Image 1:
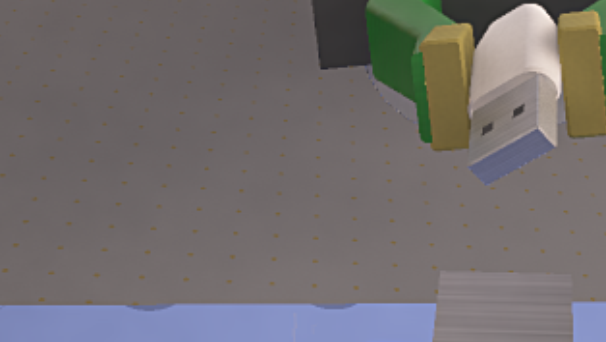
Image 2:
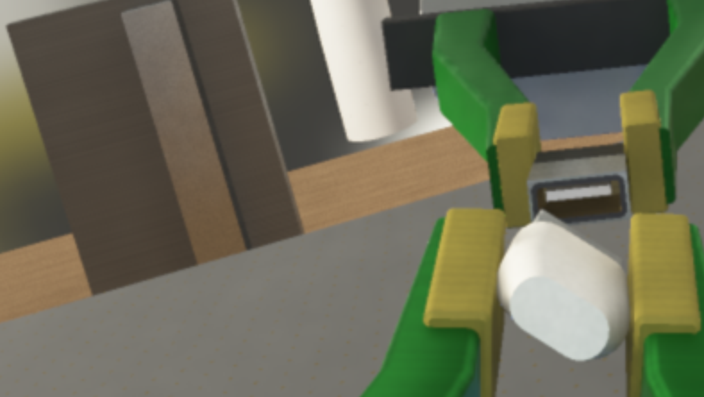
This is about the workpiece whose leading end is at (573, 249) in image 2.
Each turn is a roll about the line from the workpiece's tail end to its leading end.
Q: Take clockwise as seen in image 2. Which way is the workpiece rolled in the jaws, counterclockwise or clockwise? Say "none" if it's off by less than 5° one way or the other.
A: Clockwise

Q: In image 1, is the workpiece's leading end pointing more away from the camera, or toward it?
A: Toward

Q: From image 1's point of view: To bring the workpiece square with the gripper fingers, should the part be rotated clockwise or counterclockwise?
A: Clockwise

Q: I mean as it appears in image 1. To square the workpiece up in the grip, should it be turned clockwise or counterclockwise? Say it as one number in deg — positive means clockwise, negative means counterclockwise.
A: 30
